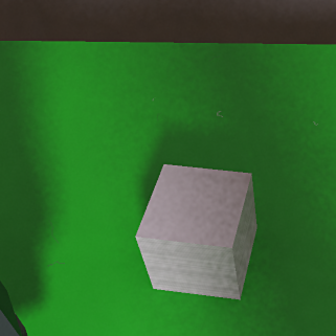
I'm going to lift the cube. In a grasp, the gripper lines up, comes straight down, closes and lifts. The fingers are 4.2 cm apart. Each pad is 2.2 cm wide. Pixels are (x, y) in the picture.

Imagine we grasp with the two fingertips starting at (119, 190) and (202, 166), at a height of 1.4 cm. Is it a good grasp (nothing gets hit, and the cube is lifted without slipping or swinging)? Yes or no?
No
